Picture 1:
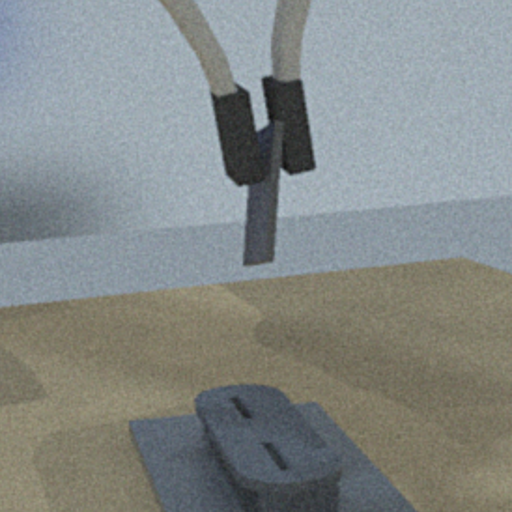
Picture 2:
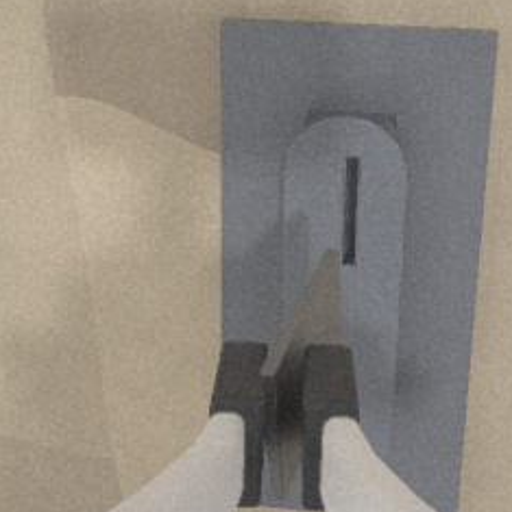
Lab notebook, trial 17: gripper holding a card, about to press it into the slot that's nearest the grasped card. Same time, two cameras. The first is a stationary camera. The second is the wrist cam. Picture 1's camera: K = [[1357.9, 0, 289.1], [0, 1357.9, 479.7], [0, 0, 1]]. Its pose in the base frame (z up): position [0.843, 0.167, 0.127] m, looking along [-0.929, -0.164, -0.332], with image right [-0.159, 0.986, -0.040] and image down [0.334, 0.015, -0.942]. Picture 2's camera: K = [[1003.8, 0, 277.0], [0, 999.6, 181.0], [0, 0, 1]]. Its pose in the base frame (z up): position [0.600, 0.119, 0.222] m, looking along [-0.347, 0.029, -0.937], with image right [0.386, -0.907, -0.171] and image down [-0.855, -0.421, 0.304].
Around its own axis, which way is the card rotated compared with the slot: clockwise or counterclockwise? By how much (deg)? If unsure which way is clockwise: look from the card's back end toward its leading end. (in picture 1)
Counterclockwise, 1°
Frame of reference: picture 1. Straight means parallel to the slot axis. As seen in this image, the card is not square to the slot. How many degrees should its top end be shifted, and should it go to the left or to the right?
7 degrees, to the left
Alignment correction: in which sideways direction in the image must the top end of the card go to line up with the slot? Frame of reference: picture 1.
Left
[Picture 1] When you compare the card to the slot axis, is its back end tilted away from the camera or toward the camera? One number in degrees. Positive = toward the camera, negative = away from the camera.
-14
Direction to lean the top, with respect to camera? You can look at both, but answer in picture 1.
Toward the camera.
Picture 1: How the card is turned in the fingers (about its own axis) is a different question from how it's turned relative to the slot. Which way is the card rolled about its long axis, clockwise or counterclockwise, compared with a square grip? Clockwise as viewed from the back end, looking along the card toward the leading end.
Counterclockwise
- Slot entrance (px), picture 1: x=276, y=454
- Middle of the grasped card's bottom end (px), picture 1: x=257, y=264
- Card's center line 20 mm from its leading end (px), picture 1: x=263, y=178
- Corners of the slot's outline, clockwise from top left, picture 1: x=261, y=440, x=271, y=439, x=292, y=468, x=281, y=469
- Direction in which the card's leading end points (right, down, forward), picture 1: [-0.07, 0.99, 0.09]
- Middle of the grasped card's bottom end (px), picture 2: x=335, y=307
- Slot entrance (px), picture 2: x=350, y=213
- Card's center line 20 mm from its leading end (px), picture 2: x=298, y=384
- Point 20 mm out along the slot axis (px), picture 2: x=339, y=247
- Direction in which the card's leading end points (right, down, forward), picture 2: [0.33, -0.48, 0.81]
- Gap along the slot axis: 48.1 mm
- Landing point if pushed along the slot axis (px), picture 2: x=361, y=212
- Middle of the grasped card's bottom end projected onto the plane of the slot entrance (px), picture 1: x=266, y=455
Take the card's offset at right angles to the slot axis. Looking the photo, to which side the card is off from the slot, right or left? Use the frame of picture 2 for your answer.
Right
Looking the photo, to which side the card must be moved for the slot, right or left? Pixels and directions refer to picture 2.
Left
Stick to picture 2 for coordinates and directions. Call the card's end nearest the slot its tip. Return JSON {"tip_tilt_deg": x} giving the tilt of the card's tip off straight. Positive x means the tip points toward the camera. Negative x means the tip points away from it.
{"tip_tilt_deg": 14}
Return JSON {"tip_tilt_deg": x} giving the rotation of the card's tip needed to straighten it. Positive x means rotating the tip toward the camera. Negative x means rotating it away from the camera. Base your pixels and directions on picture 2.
{"tip_tilt_deg": -14}
